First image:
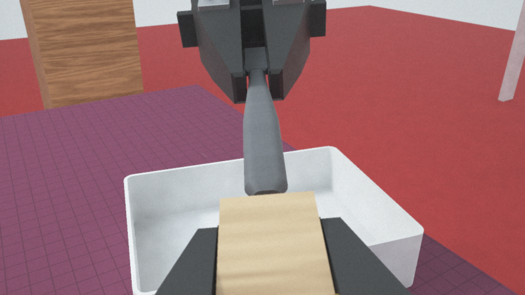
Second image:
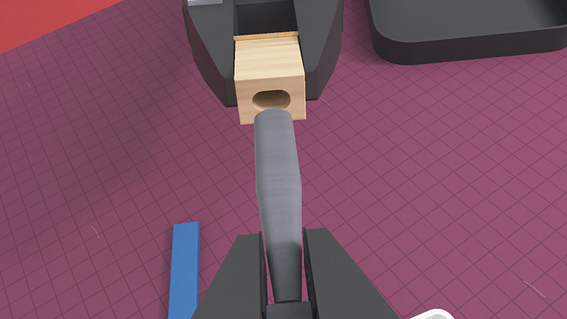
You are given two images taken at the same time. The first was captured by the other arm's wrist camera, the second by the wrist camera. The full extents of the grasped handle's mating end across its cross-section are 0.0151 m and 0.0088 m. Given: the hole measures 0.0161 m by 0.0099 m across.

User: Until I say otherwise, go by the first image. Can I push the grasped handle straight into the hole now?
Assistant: Yes. It's lined up and straight, so guide it straight in.
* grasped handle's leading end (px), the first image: (266, 196)
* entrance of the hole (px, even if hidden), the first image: (268, 218)
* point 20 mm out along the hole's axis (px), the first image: (265, 176)
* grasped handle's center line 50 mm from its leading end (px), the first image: (260, 114)
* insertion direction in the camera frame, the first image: [0.05, 0.61, -0.79]
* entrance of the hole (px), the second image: (271, 100)
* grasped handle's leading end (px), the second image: (272, 114)
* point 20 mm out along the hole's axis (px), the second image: (273, 128)
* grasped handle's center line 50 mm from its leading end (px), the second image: (279, 202)
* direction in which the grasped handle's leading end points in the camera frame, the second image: [-0.06, -0.63, 0.78]
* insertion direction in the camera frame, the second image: [-0.06, -0.63, 0.78]
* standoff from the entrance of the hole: 10 mm
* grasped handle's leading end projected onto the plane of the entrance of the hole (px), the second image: (271, 100)
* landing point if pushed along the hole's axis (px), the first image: (268, 218)
